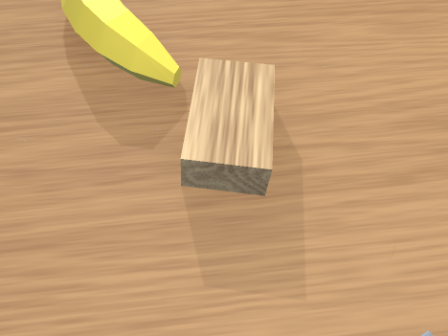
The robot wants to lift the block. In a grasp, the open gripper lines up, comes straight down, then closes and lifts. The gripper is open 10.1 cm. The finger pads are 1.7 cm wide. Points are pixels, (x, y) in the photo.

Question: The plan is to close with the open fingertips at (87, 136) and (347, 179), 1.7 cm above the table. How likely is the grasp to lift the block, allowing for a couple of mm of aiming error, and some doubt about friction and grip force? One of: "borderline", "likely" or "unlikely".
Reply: borderline
